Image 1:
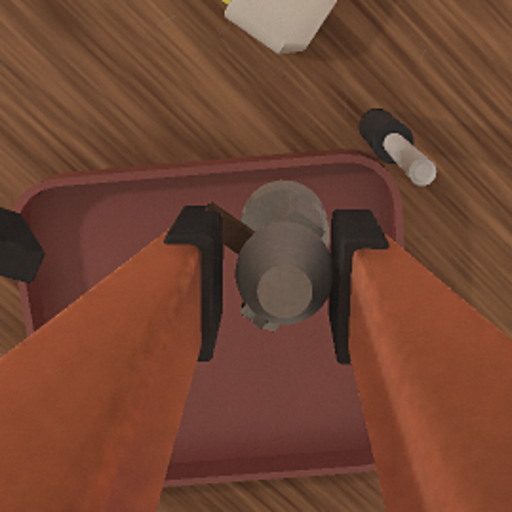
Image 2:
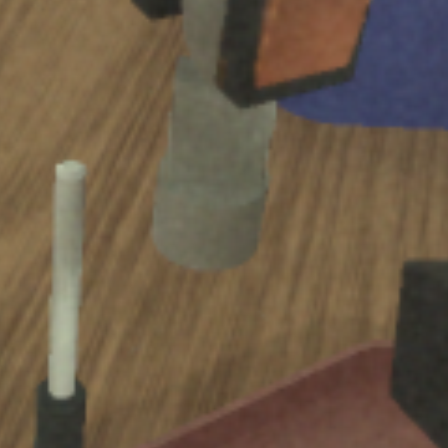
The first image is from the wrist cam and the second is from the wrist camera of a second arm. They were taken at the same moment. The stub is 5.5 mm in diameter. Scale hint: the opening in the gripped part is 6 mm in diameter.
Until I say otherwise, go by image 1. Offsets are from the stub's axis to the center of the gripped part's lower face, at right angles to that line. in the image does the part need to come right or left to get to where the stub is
right

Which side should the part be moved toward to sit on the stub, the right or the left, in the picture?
right

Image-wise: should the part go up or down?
Up
